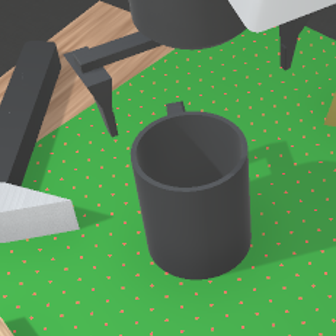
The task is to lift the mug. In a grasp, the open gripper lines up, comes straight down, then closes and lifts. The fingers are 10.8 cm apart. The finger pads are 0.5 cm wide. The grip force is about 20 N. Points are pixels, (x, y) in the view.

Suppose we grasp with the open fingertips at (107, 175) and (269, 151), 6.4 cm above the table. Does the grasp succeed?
Yes.
